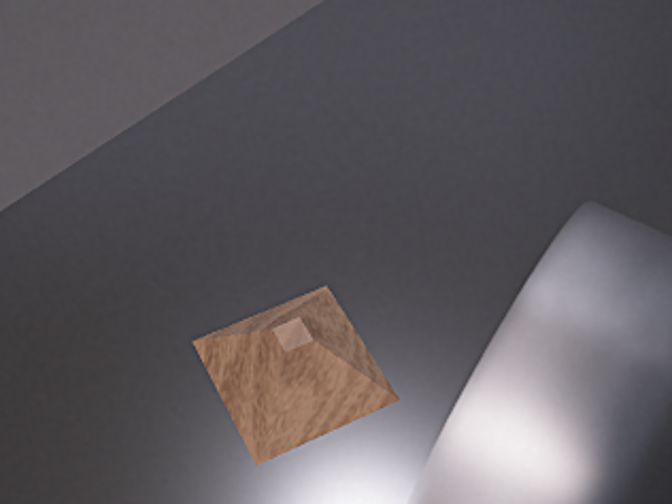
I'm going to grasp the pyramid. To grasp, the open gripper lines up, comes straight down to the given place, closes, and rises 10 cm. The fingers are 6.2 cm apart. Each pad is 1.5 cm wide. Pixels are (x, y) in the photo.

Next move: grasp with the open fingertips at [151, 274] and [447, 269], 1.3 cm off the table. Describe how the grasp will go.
The fingers miss it, and close on air.
